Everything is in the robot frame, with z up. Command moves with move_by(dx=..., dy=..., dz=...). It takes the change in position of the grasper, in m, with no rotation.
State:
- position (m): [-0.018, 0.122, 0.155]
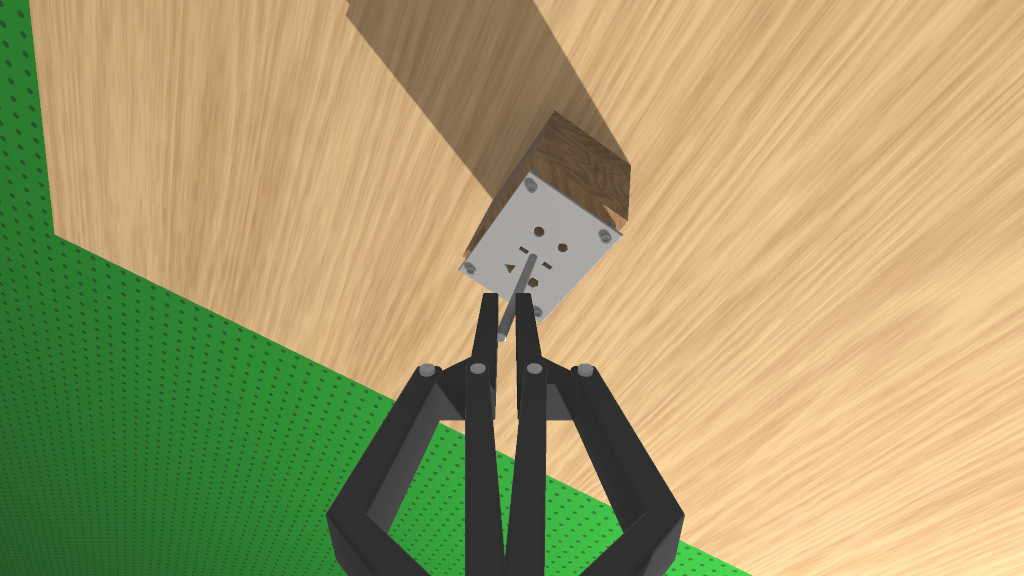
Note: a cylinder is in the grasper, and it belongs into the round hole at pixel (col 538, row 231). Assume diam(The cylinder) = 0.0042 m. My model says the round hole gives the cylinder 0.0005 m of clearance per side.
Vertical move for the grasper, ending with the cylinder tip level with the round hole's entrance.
move_by(dx=0.000, dy=0.000, dz=-0.016)
